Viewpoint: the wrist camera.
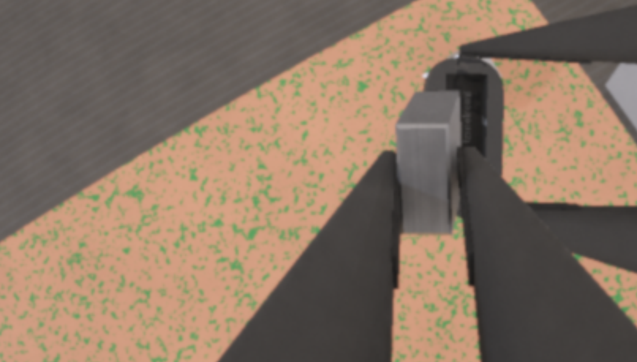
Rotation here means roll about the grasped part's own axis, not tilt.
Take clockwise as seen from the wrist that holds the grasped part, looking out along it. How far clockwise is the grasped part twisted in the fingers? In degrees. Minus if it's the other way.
0
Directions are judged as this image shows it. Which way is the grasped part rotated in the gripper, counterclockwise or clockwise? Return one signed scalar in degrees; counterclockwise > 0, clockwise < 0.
0
